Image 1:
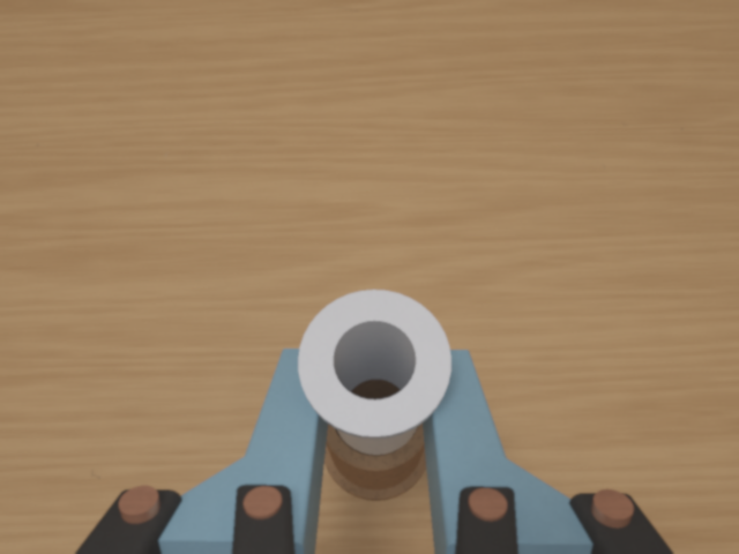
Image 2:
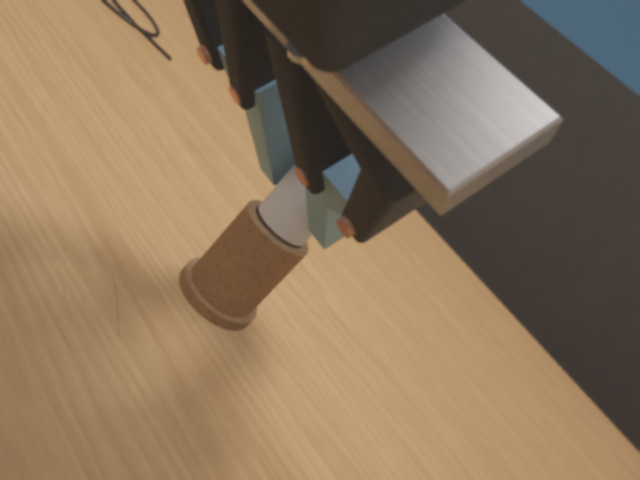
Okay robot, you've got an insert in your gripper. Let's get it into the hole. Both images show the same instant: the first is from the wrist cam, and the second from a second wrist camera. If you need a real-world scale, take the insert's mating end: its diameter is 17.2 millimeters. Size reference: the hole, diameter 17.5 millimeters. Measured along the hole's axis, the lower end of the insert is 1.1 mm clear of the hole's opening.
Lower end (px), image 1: (376, 410)
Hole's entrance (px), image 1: (375, 411)
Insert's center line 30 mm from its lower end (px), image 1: (374, 362)
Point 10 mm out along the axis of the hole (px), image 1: (375, 398)
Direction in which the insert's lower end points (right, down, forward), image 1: [0.02, 0.44, 0.90]
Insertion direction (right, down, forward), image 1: [0.01, 0.44, 0.90]
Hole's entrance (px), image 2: (279, 226)
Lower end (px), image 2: (282, 224)
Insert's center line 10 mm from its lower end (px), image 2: (304, 199)
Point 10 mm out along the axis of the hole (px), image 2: (301, 202)
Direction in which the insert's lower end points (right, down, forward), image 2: [-0.65, 0.69, 0.32]
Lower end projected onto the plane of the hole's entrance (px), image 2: (279, 226)
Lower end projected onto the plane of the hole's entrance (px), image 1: (376, 411)
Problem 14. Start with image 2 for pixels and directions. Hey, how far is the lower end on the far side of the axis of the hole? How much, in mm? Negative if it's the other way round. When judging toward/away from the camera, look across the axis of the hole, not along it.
0
